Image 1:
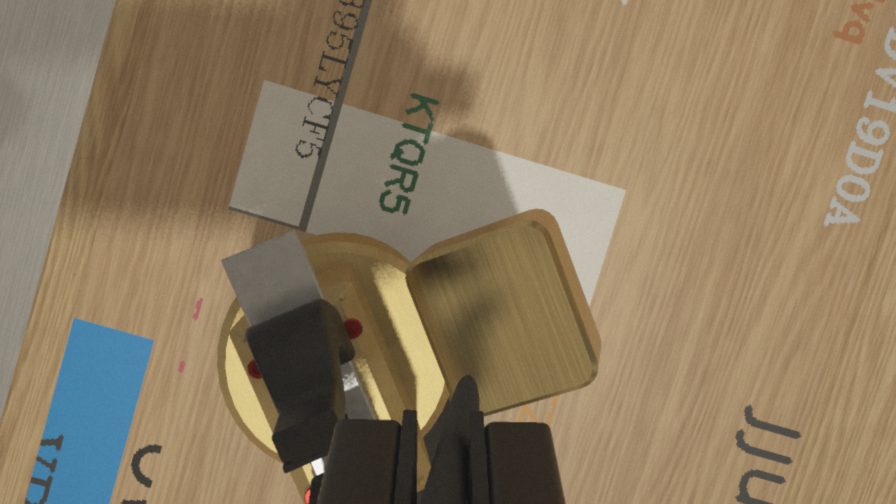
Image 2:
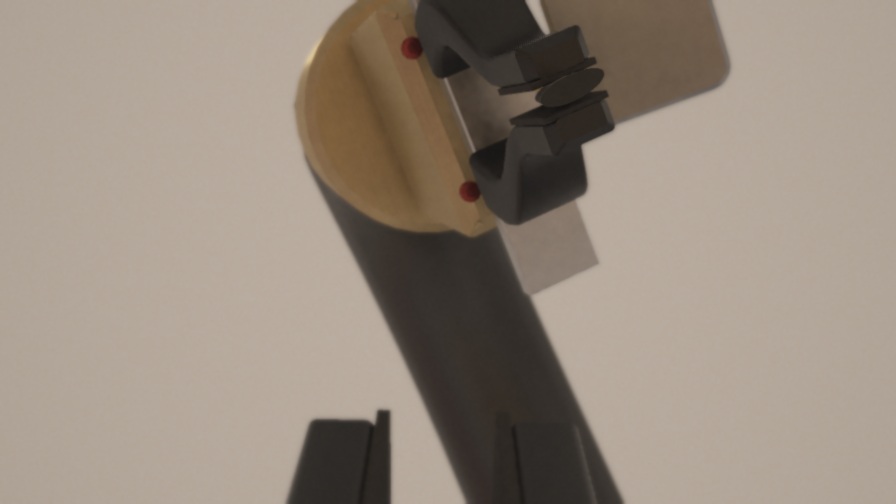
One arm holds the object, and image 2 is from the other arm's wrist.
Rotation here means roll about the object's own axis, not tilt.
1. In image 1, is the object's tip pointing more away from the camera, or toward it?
Away
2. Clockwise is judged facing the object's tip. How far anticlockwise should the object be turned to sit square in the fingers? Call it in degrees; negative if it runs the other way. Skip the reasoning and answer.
-5
